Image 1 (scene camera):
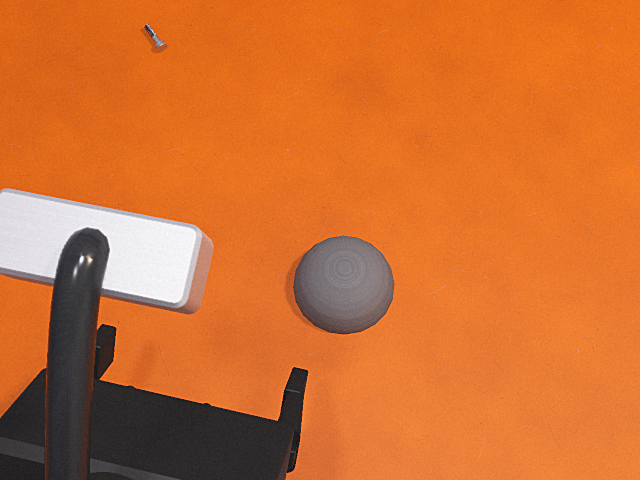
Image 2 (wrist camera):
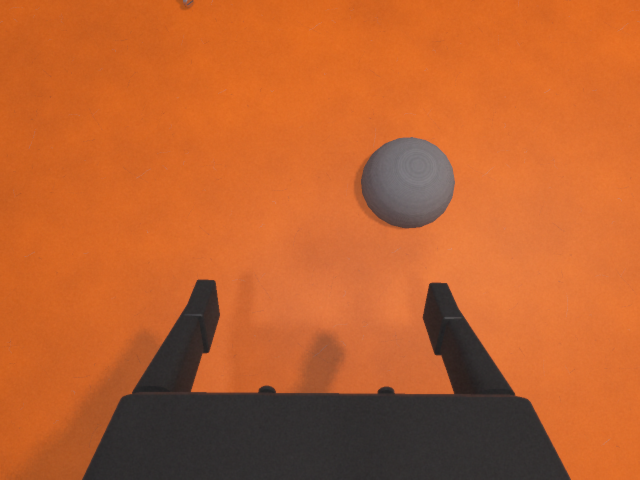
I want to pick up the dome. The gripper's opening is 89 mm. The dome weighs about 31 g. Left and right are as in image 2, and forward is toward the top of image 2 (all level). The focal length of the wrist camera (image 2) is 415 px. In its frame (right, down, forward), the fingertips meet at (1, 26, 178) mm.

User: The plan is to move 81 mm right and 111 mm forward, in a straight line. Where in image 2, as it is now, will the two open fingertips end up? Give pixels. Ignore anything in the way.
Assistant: (395, 73) and (573, 77)

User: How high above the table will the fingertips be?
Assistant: 68 mm

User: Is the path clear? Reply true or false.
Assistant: true

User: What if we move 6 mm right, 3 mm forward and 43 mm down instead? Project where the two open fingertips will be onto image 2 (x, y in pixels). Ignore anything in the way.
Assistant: (247, 301) and (414, 303)

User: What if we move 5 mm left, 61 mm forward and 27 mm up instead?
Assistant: (199, 136) and (421, 141)

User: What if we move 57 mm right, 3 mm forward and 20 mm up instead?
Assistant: (357, 285) and (585, 288)

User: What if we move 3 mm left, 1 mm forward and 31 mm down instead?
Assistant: (225, 301) and (402, 303)

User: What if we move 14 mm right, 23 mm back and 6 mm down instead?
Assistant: (251, 353) and (457, 355)
